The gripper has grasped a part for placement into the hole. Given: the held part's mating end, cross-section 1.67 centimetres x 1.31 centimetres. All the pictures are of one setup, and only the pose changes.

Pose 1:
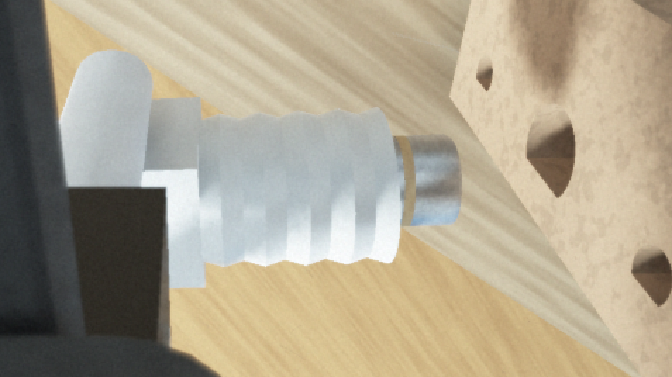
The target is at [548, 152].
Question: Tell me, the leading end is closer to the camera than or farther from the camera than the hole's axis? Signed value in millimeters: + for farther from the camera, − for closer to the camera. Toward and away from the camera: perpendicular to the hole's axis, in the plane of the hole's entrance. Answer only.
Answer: 0.1
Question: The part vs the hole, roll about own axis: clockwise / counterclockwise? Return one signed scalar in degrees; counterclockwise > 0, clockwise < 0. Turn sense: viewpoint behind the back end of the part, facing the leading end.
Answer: -0.2
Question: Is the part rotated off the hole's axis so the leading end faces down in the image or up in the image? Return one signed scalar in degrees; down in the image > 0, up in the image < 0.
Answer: -2.4
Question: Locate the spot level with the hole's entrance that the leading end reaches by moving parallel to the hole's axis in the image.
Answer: [547, 181]

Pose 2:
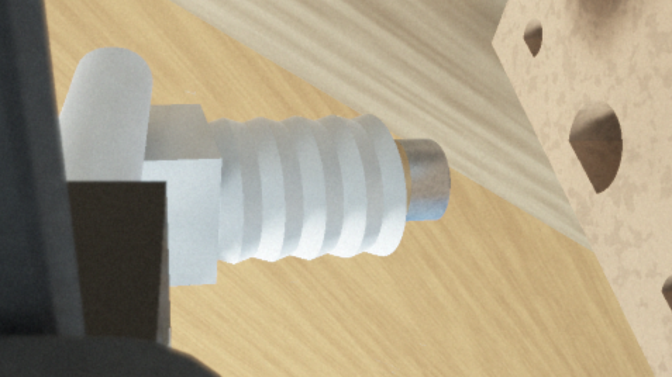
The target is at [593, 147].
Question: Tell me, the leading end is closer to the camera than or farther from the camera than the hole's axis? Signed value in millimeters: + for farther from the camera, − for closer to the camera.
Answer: 7.1
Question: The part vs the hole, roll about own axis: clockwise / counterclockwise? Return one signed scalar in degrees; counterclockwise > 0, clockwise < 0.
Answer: 20.4
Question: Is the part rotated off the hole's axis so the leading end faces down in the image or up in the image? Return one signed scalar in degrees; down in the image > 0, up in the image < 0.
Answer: -1.5
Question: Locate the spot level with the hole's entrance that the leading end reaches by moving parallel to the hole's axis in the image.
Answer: [572, 179]

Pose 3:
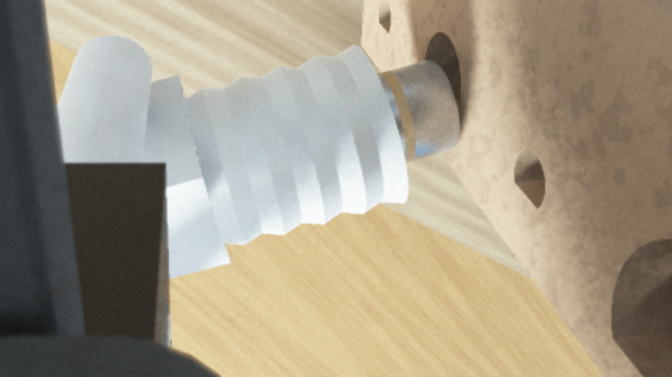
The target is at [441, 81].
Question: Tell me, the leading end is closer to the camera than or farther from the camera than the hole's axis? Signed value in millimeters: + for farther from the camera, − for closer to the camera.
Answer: -2.9
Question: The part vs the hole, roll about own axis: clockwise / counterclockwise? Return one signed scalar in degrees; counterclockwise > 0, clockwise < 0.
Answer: -15.7
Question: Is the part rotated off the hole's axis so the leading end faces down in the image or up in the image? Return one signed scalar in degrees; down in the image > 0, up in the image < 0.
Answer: -9.5
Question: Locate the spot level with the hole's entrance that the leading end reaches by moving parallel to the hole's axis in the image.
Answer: [448, 104]

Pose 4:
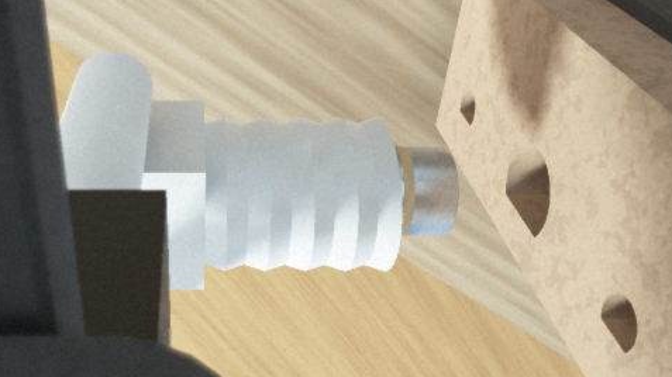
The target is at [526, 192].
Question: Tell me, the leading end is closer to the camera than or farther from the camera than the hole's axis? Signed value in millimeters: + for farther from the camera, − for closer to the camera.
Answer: 0.0
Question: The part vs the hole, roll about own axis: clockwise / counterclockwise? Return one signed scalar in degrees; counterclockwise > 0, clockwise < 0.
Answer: 0.0
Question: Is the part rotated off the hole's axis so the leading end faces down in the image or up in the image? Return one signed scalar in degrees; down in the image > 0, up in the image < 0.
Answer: 0.0
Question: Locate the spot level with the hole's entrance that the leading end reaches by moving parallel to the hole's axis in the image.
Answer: [526, 192]

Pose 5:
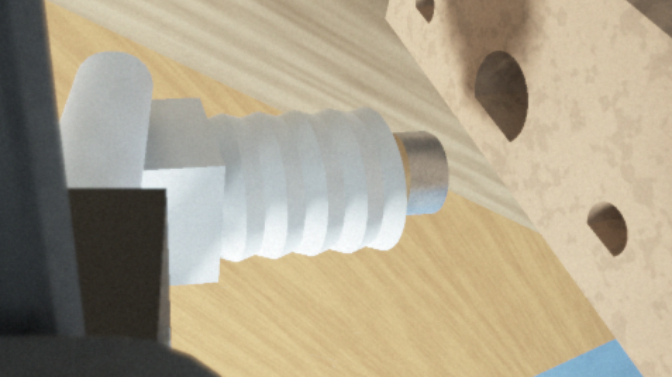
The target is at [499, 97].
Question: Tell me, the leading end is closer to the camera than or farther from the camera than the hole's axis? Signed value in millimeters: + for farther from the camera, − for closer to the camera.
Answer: 7.0
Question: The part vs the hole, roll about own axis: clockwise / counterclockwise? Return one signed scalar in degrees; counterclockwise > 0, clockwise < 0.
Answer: 11.7
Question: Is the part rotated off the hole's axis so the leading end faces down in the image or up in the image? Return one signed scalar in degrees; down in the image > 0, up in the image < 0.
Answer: 4.4
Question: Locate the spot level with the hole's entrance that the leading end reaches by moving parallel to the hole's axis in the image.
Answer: [487, 164]

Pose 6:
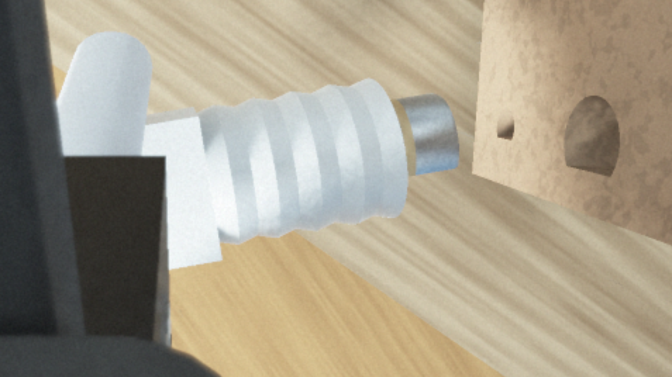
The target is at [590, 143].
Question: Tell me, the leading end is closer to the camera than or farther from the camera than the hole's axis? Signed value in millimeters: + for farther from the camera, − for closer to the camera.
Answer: 1.5
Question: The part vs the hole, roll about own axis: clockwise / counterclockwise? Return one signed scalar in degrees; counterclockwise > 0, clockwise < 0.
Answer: -0.3
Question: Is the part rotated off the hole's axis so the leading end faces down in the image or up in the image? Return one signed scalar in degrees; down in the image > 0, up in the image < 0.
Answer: -9.5
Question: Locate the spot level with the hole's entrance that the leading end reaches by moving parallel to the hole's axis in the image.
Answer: [585, 136]

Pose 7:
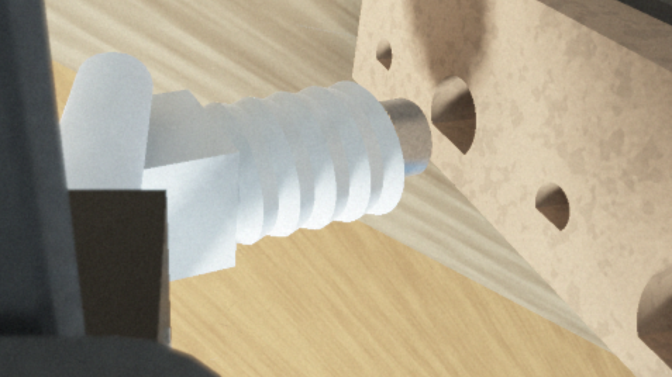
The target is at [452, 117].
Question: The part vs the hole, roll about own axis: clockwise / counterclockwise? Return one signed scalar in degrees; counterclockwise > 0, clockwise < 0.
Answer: 0.1
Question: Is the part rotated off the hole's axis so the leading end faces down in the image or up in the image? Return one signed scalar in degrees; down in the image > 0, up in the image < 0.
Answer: -4.0
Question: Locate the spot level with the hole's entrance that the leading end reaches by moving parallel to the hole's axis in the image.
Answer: [453, 132]

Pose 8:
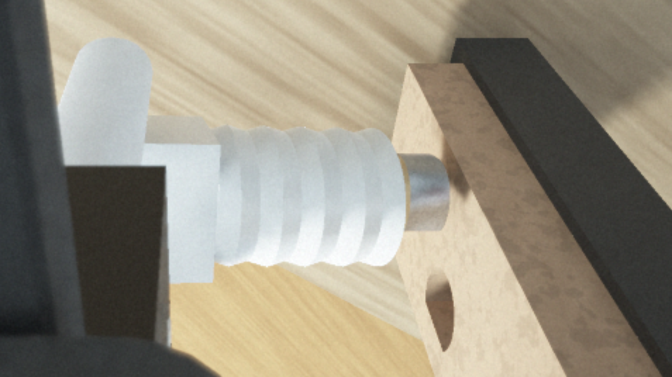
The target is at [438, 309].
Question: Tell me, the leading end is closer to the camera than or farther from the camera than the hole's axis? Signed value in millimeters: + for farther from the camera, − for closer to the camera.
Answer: -11.4
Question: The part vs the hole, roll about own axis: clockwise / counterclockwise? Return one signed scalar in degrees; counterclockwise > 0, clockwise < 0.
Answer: 21.7
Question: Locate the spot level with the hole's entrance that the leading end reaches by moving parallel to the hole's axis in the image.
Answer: [455, 196]
